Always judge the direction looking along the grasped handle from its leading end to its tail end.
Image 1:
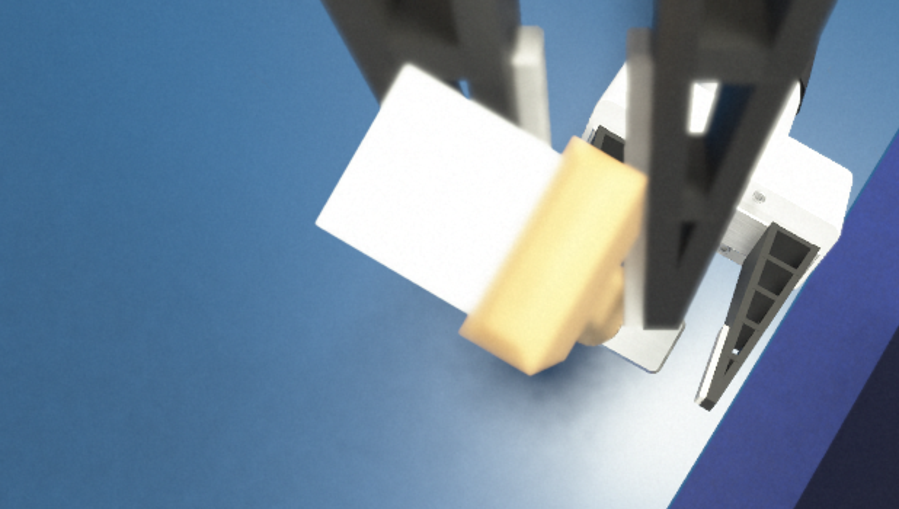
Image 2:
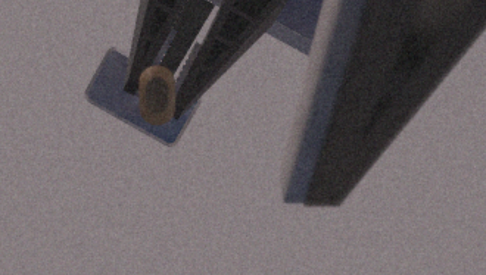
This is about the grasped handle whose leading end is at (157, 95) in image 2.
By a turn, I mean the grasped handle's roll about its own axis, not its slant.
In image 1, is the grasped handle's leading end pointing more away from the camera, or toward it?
Away
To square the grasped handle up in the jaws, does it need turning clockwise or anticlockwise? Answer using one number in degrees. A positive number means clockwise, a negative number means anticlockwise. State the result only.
30
